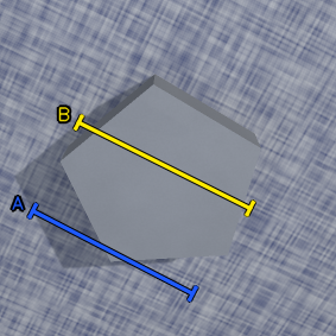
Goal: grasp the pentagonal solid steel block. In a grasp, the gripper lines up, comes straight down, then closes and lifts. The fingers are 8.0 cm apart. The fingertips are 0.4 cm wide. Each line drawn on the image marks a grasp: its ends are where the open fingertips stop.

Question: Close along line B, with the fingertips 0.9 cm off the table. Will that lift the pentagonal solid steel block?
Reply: Yes.
